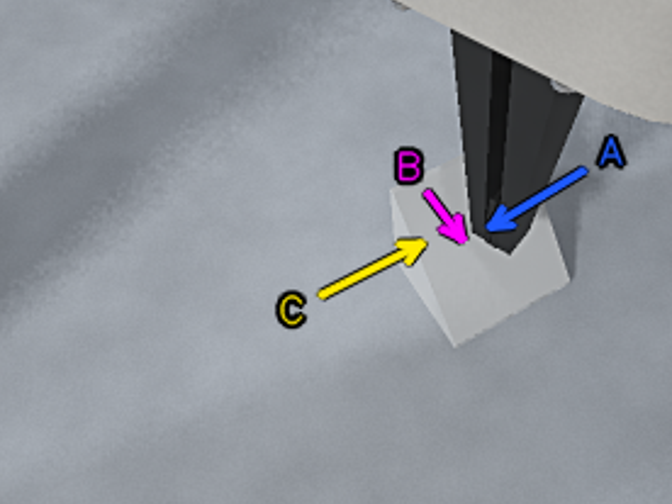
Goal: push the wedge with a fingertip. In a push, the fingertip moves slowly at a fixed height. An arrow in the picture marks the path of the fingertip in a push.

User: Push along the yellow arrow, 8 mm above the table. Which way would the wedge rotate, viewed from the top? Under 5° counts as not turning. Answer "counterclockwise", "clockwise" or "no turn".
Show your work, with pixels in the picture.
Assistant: The push goes from (322, 294) to (421, 243).
In the picture, it goes mostly right.
The center of mass is at (474, 238). Projected to the push's height, it's at (473, 249).
The push's line passes above the center of mass.
Pushing right, above the center of mass, turns it clockwise.
Answer: clockwise
